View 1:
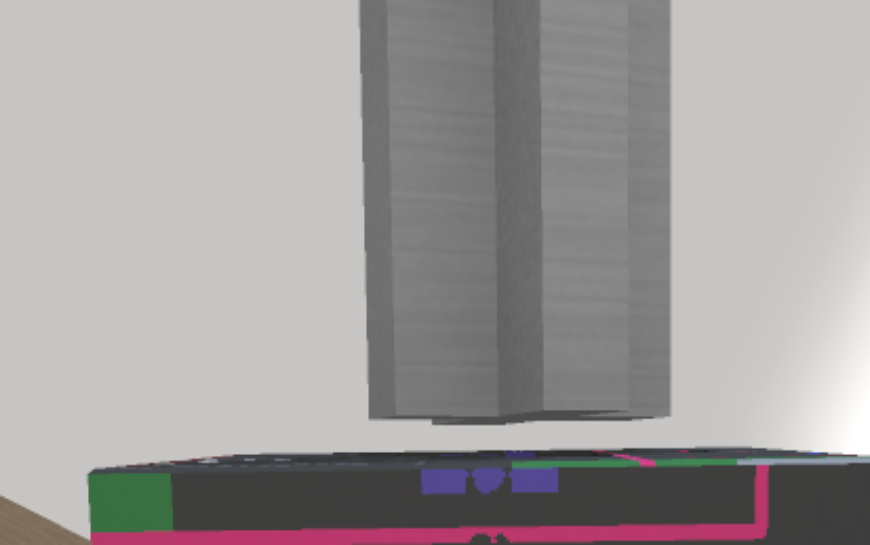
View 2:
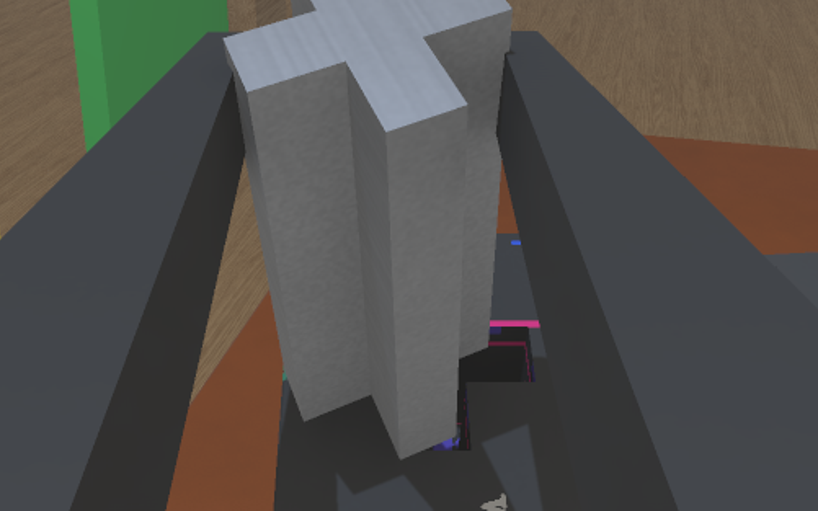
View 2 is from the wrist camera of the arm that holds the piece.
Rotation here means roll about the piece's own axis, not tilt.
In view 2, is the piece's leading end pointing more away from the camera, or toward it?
Away
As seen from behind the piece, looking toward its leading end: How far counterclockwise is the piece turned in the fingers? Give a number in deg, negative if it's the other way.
22
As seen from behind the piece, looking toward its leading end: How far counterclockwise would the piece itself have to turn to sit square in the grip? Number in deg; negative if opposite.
-22
